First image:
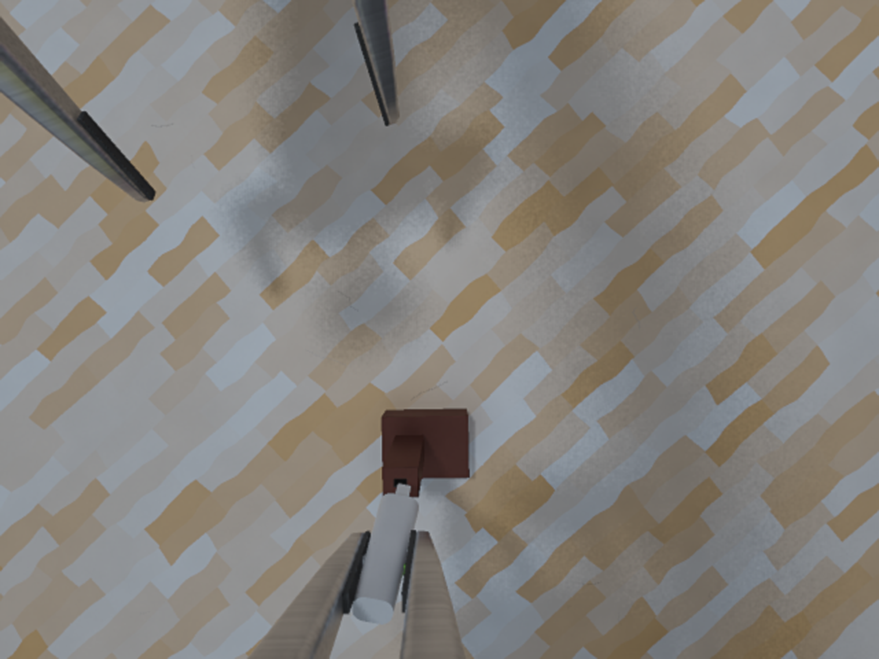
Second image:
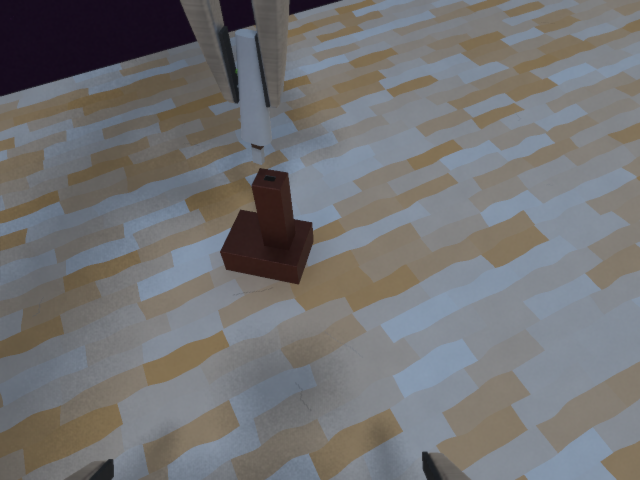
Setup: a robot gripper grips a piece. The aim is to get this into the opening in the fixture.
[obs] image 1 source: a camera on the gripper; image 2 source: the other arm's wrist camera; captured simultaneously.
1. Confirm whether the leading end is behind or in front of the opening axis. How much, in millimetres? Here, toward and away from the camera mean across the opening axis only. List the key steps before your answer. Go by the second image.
The second image: leading end at (258, 162), opening at (269, 178)
The first image: leading end at (404, 488), opening at (400, 482)
Let g be the gap along the axis, d the offset away from the second image's camera, and s the offset to the right in the second image
s ≈ -3.6 mm
In the second image it looks 7.8 mm out along the axis: 0.72 g + 0.69 d + 0.01 s = 7.8
In the first image it looks 1.8 mm across the axis (right is positive): 0.67 d - 0.75 s = 1.8
Solving: g = 12.2 mm, d = -1.3 mm
=> 1.3 mm in front
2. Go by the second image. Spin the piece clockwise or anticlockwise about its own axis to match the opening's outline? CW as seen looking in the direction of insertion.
Anticlockwise
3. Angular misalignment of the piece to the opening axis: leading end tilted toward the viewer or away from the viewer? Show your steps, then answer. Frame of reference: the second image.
If it were straight, the piece would be seen about 48° from end-on
It's seen about 53° from end-on
Its rear end leans 53 - 48 = 5° away from the viewer, so its leading end points toward the viewer
=> Toward
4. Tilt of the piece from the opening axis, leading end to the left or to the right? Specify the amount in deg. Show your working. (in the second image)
Leading end at (258, 162)
50 mm back along its center line: (249, 52)
If it were straight, that would be at (239, 59)
The difference has a component of 11.0 px to the right
At about 2.75 px/mm, that's 11.0 / 2.75 = 4.0 mm
Its rear end leans asin(4.0 / 50) = 5° that way, so its leading end points to the left
=> 5 degrees left
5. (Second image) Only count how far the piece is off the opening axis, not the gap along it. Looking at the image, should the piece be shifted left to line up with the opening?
No
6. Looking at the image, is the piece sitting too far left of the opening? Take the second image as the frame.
Yes
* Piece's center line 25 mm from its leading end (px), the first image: (393, 528)
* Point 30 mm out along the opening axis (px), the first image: (390, 518)
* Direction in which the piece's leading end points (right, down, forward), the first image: [0.05, -0.13, 0.99]
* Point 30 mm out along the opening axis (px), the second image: (261, 127)
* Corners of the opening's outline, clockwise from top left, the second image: (265, 175), (275, 177), (273, 181), (263, 179)
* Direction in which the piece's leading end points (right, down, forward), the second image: [-0.03, 0.68, 0.73]
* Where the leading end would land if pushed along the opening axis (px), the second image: (262, 181)
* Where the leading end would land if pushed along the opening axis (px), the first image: (406, 475)
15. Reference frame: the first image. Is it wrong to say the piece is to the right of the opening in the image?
No
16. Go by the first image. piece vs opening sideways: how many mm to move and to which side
1.8 mm, left
